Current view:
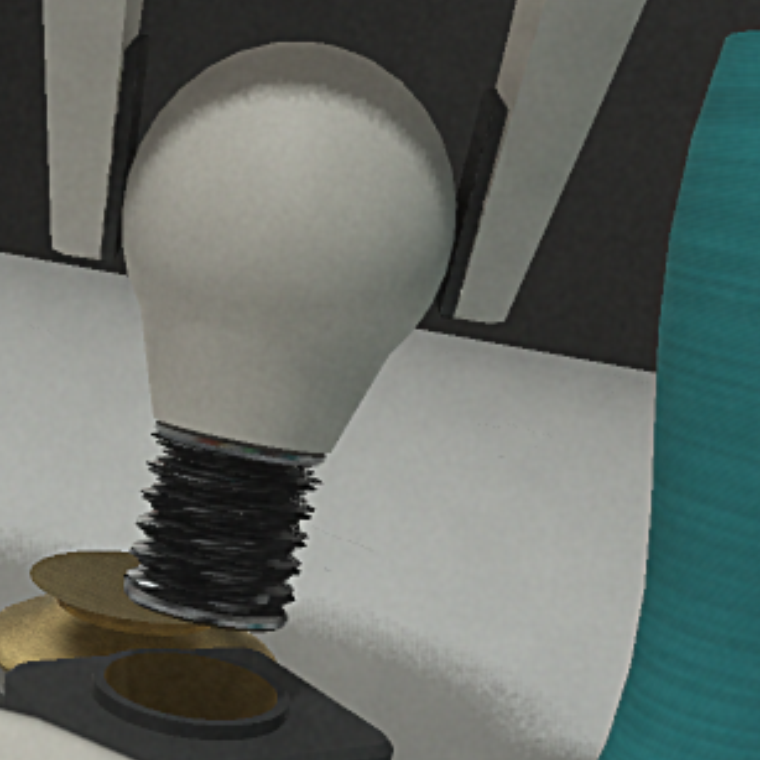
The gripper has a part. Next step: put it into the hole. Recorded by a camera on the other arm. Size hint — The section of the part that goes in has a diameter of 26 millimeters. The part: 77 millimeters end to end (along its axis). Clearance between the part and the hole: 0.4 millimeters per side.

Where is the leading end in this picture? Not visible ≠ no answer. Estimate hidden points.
(204, 609)

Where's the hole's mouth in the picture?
(190, 684)

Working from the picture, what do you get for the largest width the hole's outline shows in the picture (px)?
175

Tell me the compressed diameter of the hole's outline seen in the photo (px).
63

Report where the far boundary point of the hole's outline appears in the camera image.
(195, 655)

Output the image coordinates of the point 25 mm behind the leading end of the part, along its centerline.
(240, 441)

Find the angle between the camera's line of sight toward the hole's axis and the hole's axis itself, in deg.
69

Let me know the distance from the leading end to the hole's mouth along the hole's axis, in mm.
12.3

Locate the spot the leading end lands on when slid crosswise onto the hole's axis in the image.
(203, 608)

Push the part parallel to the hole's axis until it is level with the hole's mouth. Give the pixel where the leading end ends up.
(192, 685)

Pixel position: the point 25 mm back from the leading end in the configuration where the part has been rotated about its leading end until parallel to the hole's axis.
(231, 442)

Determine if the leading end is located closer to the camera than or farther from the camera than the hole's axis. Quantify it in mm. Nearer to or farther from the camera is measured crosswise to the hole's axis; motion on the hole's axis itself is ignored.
0.2 mm closer

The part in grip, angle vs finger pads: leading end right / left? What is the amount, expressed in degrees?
2° left

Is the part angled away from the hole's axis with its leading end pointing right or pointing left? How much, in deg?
3° left

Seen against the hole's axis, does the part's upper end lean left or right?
Right

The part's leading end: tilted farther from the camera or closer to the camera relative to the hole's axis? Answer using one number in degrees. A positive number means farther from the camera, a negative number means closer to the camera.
-7

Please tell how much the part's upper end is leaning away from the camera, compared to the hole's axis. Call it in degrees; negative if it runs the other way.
7
